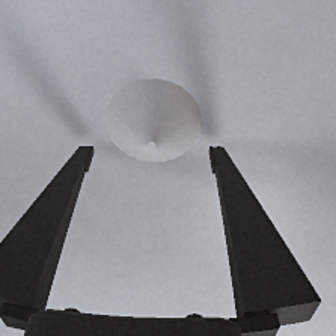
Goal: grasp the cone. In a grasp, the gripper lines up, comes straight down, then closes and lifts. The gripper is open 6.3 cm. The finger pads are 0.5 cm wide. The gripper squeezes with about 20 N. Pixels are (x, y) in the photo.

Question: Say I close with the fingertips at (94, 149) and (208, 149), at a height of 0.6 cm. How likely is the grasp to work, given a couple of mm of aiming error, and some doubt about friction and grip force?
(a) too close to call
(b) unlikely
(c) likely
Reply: b
